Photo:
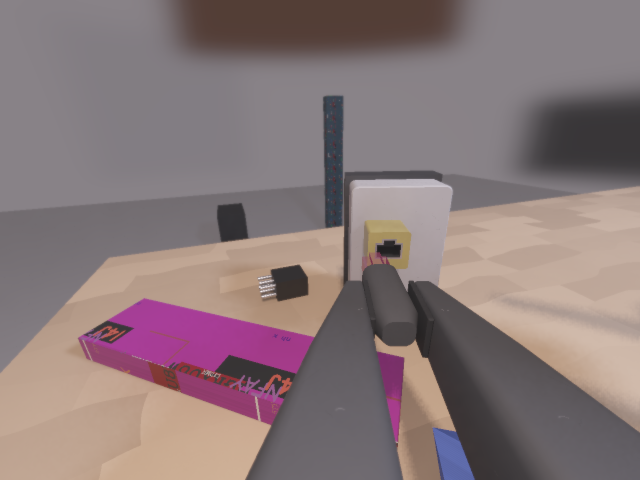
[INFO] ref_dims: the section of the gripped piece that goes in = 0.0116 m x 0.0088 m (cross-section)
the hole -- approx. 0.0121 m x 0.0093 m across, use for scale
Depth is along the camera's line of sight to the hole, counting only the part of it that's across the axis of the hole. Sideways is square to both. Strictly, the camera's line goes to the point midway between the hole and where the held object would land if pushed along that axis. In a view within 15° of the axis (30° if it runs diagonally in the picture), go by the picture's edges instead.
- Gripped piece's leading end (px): [373, 262]
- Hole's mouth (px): [388, 251]
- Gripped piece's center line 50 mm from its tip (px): [398, 333]
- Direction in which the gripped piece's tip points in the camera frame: [0.03, -0.37, 0.93]
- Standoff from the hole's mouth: 8.8 mm
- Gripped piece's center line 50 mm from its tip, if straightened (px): [395, 332]
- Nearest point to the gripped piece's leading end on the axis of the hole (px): [392, 258]
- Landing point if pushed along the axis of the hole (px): [371, 254]
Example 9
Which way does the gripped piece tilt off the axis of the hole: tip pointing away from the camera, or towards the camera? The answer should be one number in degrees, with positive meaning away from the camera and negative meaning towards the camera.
-1
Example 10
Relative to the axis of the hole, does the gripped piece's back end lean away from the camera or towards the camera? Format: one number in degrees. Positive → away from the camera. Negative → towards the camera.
+1
